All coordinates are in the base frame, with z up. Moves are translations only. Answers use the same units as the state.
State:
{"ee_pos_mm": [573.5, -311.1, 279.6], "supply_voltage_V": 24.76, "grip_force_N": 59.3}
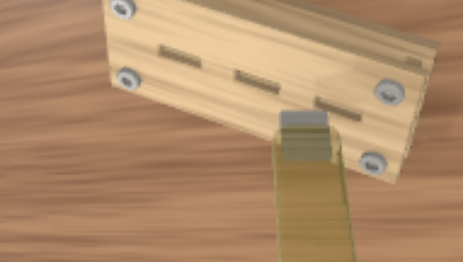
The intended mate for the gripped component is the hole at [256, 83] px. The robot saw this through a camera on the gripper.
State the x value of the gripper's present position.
573.5 mm

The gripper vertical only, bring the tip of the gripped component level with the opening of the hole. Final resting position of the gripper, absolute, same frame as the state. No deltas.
[573.5, -311.1, 275.0]

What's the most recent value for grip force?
59.3 N
